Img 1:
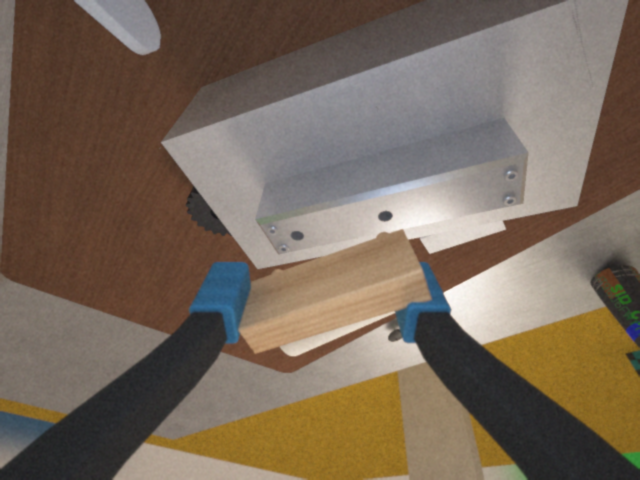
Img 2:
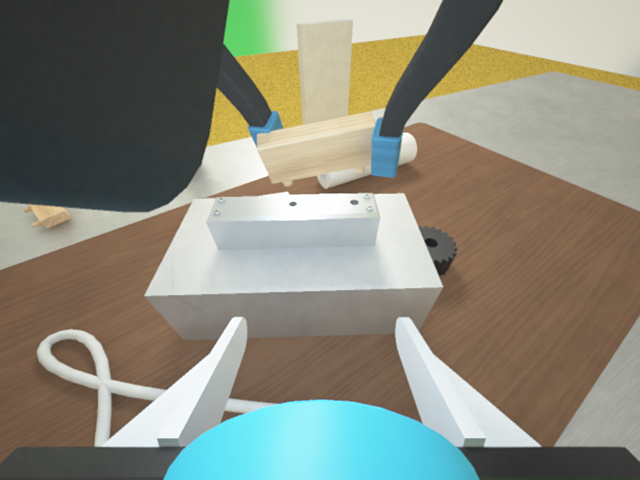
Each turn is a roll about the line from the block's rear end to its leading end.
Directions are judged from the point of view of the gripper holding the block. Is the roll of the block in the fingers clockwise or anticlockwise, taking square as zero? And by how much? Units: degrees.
22° anticlockwise
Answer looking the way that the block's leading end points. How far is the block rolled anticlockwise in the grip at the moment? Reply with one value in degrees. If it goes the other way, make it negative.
22
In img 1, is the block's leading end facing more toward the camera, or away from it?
away
